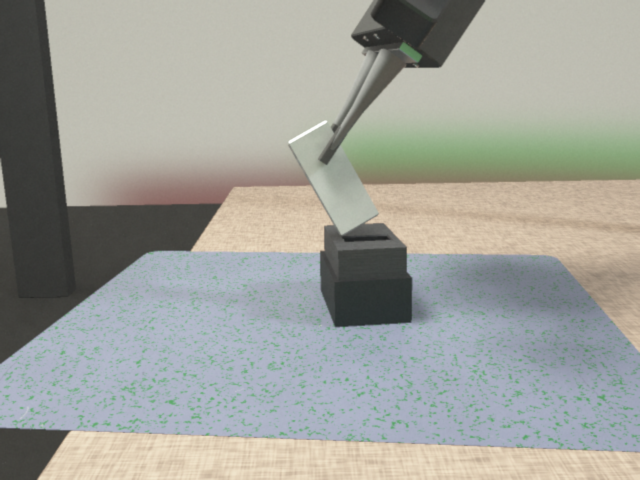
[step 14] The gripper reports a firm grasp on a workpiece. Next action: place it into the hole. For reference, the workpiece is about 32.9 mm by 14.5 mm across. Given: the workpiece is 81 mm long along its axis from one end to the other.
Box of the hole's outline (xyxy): [342, 234, 391, 241]
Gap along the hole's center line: 10.6 mm

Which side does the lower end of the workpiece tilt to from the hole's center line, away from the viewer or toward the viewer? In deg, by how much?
Toward, 7 deg

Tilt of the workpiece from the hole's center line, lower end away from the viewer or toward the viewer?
Toward
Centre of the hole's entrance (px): [366, 238]
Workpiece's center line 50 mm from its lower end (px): [327, 168]

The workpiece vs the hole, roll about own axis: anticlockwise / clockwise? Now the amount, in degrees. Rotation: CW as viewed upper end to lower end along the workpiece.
Anticlockwise, 2 deg

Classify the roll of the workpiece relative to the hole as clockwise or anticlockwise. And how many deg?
Anticlockwise, 2 deg
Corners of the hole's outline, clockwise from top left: [342, 236], [386, 234], [391, 239], [345, 241]

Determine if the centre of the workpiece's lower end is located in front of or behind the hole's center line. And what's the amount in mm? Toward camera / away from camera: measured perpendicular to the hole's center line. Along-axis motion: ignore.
Can't tell exactly from this view: somewhere between 11.0 mm in front and 2.0 mm behind. A closer look or another angle would help.
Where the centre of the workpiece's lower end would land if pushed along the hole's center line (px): [359, 238]
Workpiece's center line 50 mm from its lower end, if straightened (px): [359, 160]

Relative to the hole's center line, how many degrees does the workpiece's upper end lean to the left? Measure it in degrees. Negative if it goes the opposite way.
29

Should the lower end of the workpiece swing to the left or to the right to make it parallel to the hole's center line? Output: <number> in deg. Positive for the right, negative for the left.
-29
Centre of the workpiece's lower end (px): [359, 225]
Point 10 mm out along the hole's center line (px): [366, 225]
